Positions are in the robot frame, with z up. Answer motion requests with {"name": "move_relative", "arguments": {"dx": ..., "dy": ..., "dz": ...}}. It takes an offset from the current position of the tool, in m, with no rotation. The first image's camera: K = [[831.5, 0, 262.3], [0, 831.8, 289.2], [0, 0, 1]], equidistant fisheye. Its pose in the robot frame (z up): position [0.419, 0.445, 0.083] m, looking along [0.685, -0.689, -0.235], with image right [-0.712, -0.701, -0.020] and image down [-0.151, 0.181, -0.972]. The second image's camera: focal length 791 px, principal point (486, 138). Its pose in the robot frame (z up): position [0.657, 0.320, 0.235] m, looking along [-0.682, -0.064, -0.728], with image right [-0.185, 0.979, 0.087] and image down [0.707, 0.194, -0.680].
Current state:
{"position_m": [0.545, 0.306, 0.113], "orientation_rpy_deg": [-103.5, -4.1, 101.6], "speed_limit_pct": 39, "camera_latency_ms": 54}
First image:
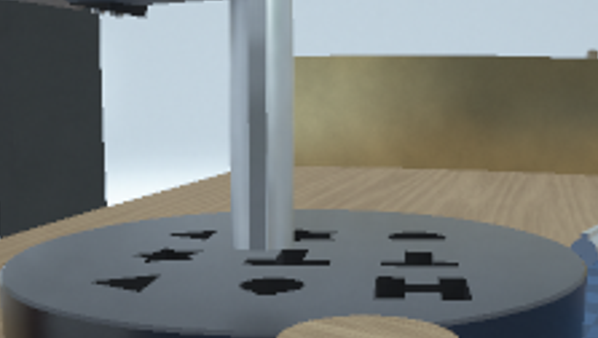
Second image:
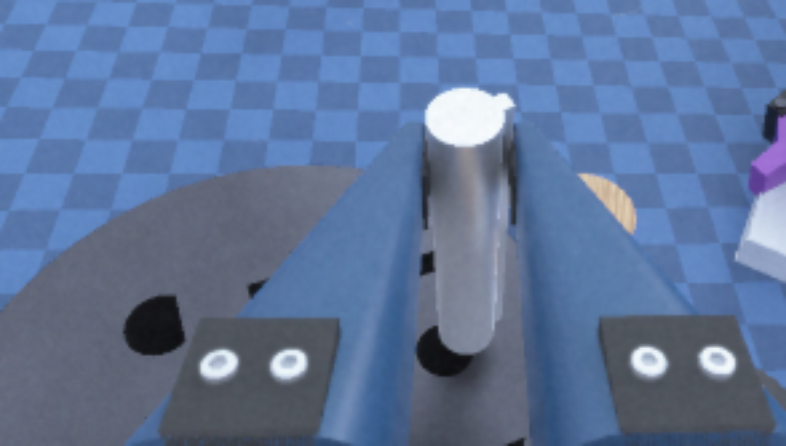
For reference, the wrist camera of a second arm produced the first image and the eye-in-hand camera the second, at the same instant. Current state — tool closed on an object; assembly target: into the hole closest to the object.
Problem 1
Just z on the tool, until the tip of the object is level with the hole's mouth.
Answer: {"name": "move_relative", "arguments": {"dx": 0.000, "dy": 0.000, "dz": -0.010}}
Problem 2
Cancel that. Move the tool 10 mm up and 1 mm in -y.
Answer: {"name": "move_relative", "arguments": {"dx": 0.000, "dy": -0.001, "dz": 0.010}}
